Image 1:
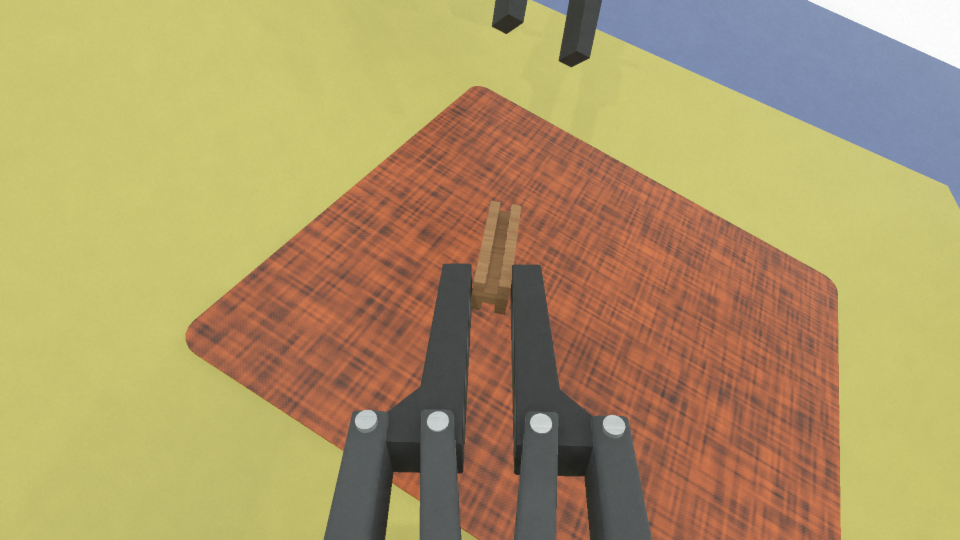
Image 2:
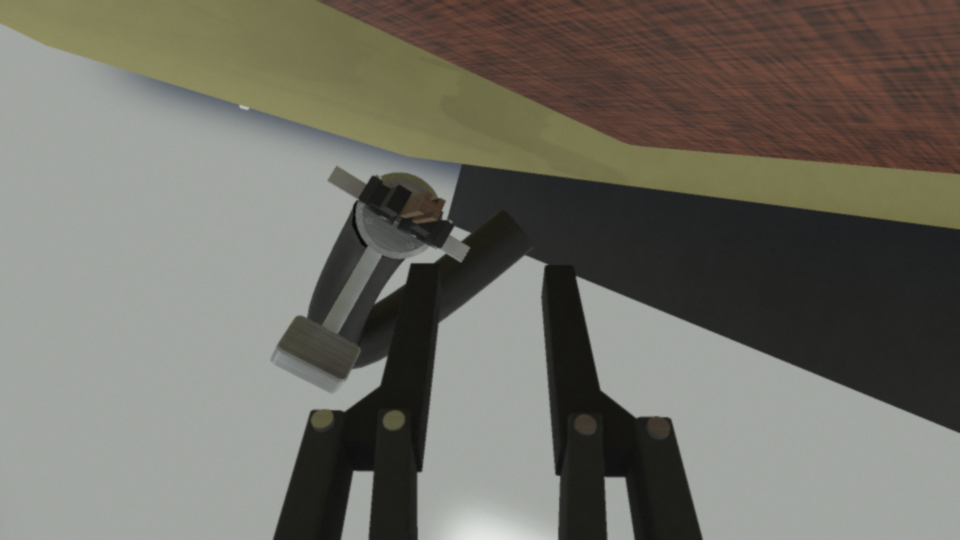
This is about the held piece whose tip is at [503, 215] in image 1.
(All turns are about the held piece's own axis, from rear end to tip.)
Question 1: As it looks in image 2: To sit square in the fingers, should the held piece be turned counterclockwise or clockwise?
Clockwise
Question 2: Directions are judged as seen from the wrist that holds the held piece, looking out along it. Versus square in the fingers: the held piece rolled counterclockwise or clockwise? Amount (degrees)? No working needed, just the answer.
Clockwise, 7 deg
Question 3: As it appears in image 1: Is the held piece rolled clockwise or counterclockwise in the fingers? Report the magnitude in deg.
Clockwise, 7 deg
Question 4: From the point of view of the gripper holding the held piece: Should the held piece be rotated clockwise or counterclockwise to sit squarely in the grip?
Counterclockwise
